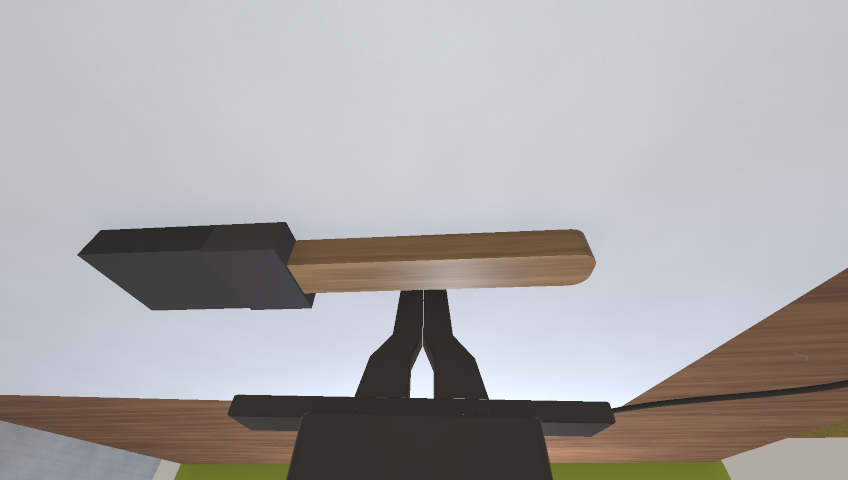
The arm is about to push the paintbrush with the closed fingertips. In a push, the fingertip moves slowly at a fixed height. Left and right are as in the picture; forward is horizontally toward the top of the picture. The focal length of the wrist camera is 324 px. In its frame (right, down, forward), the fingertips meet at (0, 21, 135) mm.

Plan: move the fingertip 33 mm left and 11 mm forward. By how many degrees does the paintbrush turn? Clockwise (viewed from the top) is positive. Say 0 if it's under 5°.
-7
